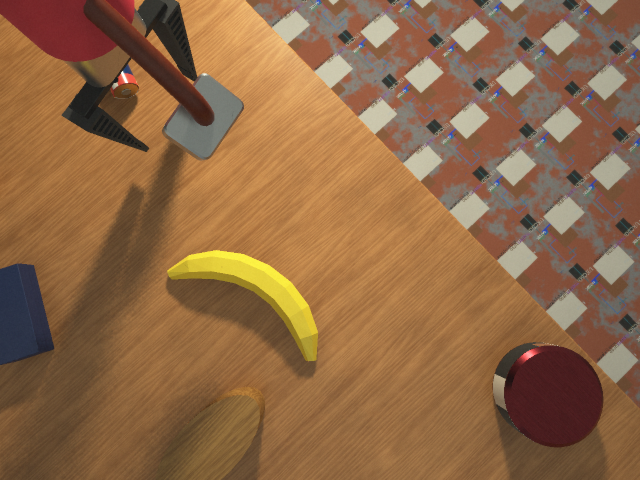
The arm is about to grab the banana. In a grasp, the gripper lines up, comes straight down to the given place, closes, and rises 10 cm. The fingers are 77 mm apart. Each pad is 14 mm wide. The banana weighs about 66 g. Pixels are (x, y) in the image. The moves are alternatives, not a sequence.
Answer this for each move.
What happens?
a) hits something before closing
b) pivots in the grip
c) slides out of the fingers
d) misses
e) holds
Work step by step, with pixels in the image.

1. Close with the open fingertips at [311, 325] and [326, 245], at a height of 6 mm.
Way in: a finger hits the banana at [303, 325].
Answer: a

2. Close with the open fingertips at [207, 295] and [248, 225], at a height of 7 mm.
Way in: clear.
The fingers overlap it by 18 mm from their tips.
Width at the pads: 32 mm
Once gripped, the pads press on it head-on.
Weight: about 66 g
Center of mass: [255, 287], 38 mm horizontally from the middle of where it's gripped
The pads can hold that.
Answer: e
